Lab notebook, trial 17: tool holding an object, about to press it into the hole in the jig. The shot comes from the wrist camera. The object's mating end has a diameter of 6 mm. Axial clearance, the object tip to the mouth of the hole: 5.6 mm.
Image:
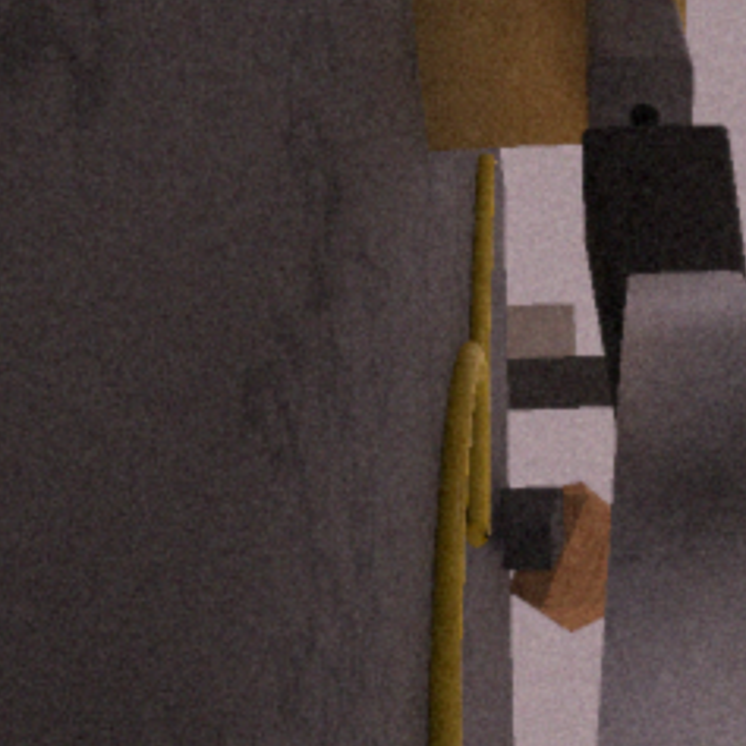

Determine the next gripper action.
It's lined up and straight, so push it straight in.
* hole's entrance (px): (643, 117)
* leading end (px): (645, 131)
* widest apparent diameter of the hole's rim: 32 px
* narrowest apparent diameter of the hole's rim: 28 px
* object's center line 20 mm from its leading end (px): (654, 187)
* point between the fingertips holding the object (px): (680, 349)
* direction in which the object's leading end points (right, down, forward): [0.00, -0.65, 0.76]
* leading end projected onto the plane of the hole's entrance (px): (643, 117)
